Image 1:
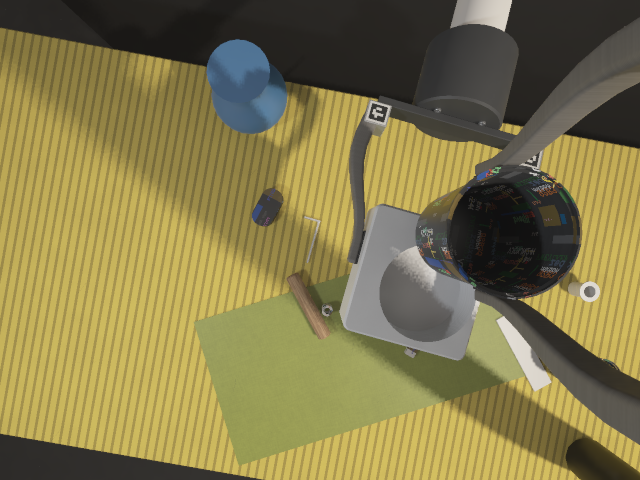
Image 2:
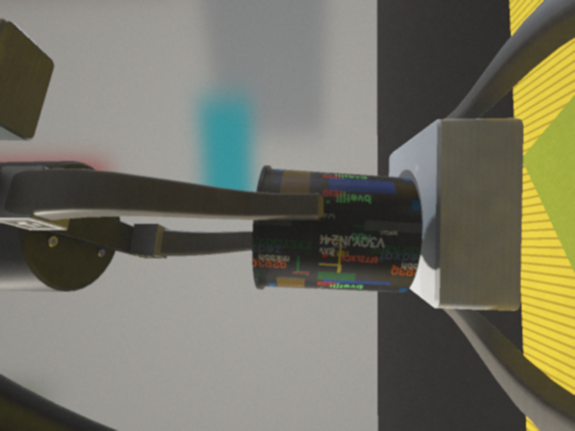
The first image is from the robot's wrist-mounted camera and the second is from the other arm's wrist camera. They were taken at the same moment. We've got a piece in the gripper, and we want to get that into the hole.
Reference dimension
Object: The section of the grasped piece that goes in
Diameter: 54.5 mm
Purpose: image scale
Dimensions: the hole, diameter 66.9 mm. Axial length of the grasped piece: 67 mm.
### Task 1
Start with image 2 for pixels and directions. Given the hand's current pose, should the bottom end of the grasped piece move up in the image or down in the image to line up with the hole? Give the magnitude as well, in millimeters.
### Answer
Up, 5.4 mm
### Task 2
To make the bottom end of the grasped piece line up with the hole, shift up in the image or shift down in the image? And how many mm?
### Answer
Up, 5.4 mm
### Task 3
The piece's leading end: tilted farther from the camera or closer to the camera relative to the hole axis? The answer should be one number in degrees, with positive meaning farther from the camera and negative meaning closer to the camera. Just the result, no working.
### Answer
1
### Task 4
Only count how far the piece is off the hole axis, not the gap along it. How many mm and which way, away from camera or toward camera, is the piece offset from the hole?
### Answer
42.1 mm toward the camera.
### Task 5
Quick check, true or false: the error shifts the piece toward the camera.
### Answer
True
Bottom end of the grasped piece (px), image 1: [457, 235]
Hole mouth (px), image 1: [427, 293]
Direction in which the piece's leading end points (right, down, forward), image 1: [0.02, 0.01, 1.00]
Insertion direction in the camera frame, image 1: [-0.02, -0.01, 1.00]
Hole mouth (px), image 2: [403, 224]
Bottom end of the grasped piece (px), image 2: [401, 234]
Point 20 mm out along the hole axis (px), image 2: [370, 223]
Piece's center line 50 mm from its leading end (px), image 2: [297, 228]
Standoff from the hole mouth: 12.9 mm
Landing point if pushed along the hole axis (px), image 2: [429, 234]
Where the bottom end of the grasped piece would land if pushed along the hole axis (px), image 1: [449, 235]
